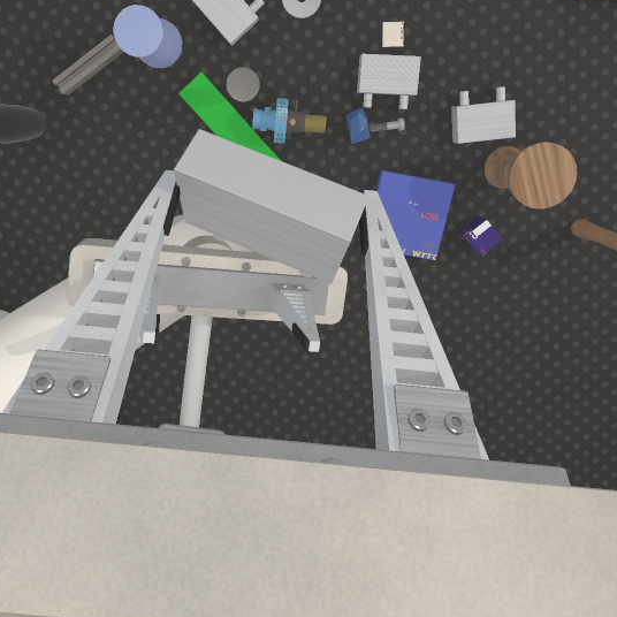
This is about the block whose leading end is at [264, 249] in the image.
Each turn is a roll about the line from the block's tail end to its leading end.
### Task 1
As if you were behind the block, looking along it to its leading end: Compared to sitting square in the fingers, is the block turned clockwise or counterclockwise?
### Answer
Clockwise
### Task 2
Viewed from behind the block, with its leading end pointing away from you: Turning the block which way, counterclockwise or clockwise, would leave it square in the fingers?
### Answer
Counterclockwise
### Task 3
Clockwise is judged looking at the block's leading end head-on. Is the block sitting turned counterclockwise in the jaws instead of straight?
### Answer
Yes
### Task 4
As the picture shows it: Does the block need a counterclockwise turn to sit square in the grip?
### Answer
Yes
